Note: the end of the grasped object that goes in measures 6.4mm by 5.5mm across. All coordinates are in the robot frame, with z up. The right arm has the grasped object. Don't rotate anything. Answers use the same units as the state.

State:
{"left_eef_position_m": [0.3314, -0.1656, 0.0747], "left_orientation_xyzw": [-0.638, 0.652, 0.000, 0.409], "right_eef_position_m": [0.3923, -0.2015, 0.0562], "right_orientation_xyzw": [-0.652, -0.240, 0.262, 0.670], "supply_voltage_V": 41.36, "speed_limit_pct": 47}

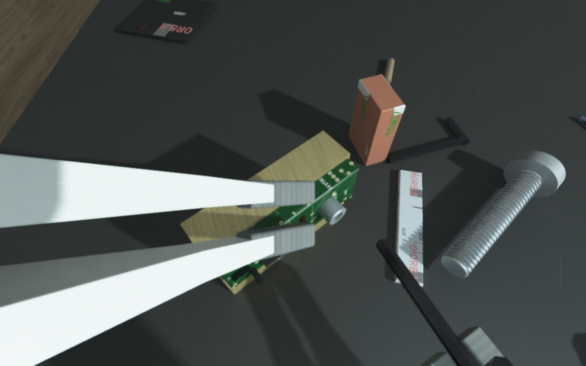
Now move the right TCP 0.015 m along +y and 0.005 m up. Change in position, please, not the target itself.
[0.0000, 0.0150, 0.0050]
